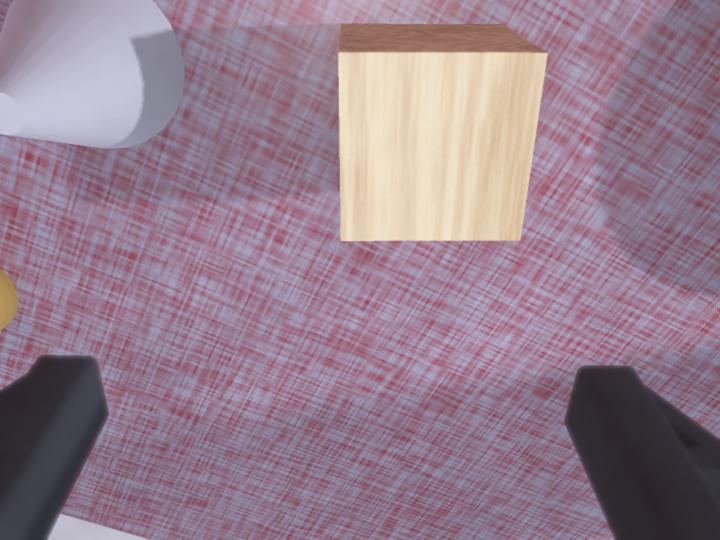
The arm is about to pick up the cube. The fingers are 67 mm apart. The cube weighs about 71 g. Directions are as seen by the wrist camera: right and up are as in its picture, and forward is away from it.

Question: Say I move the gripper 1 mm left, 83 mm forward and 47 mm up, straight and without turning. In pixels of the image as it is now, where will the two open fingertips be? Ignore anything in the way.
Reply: (224, 162) and (463, 169)

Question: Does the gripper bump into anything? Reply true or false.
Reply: true

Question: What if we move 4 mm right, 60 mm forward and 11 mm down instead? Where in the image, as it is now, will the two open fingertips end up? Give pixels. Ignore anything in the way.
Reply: (227, 383) and (503, 388)

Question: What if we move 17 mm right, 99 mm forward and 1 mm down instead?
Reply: (295, 326) and (513, 331)

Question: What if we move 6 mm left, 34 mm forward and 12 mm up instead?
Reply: (145, 295) and (482, 303)
